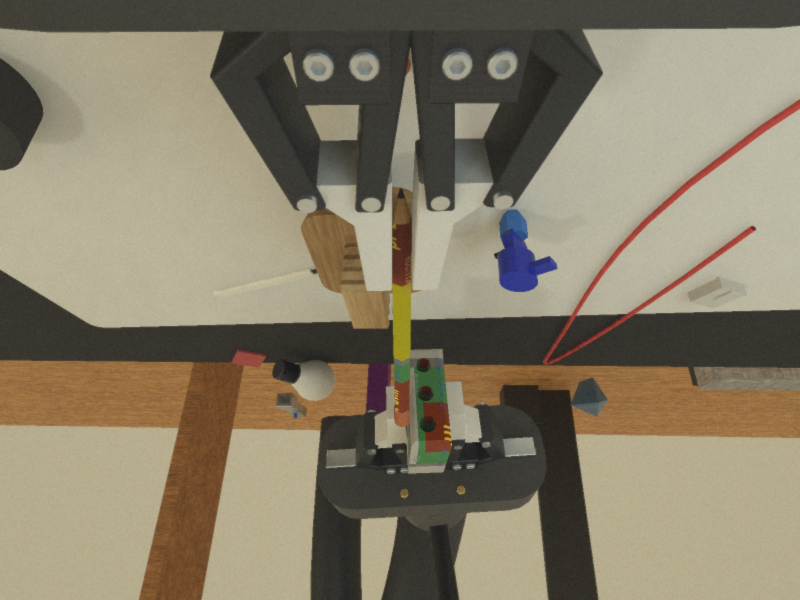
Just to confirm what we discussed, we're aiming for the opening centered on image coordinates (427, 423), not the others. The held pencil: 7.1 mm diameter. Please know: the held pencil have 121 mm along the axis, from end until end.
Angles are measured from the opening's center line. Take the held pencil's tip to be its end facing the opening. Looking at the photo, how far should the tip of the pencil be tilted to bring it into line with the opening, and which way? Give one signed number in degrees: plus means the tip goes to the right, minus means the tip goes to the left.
-2.4°
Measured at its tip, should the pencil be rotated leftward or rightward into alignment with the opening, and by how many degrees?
Leftward, 2.4°
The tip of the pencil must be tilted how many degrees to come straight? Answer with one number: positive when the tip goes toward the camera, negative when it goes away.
-10.1°
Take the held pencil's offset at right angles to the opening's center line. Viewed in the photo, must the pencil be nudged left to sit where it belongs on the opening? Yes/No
No
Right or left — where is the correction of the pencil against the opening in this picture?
Right
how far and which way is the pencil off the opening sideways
11.6 mm left
